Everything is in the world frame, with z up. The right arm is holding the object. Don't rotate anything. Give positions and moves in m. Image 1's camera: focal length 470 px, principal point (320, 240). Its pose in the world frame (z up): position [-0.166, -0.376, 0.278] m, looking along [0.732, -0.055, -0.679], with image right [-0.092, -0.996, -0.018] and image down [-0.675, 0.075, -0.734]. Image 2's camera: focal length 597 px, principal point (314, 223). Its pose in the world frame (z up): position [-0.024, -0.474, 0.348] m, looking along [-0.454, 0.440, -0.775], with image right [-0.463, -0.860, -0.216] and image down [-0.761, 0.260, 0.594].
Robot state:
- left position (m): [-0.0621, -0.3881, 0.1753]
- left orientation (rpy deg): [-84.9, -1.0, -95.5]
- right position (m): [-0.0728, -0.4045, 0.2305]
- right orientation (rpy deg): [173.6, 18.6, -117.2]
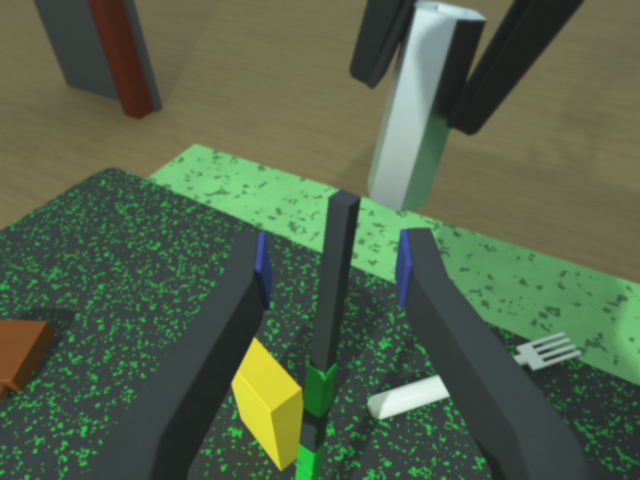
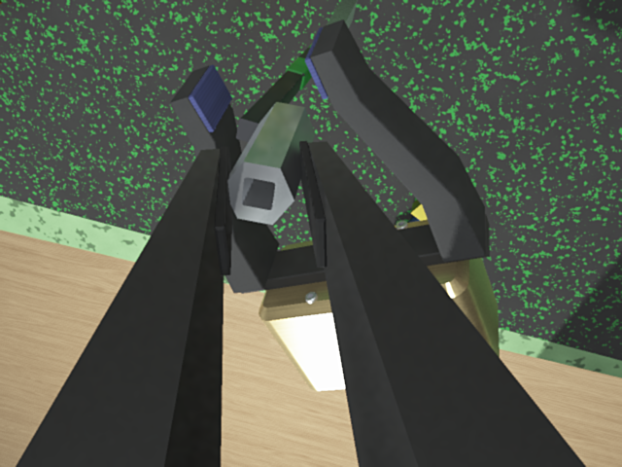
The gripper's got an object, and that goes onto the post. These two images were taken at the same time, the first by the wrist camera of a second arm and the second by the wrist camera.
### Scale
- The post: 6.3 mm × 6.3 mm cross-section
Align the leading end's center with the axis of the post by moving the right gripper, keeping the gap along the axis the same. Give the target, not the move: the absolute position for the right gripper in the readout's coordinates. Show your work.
Now at [-0.0728, -0.4045, 0.2305]
Move by [0.0031, 0.0118, 0.0010]
x: -0.0728 + 0.0031 = -0.0697
y: -0.4045 + 0.0118 = -0.3927
z: 0.2305 + 0.0010 = 0.2315
=> [-0.0697, -0.3927, 0.2315]
